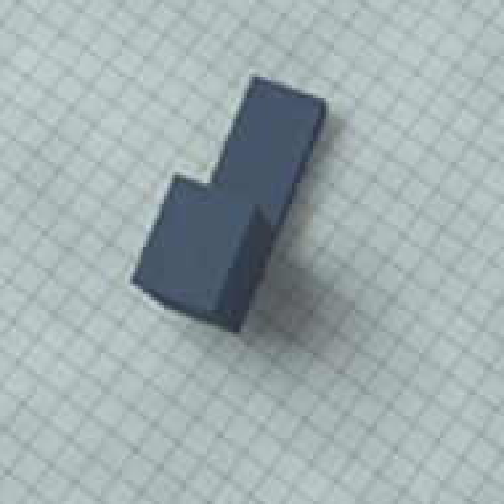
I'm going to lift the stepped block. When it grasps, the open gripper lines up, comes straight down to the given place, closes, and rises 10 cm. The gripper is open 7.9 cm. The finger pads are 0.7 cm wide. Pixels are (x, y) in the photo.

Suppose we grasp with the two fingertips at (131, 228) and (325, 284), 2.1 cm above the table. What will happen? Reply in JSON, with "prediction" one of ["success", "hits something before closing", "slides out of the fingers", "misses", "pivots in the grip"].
{"prediction": "success"}
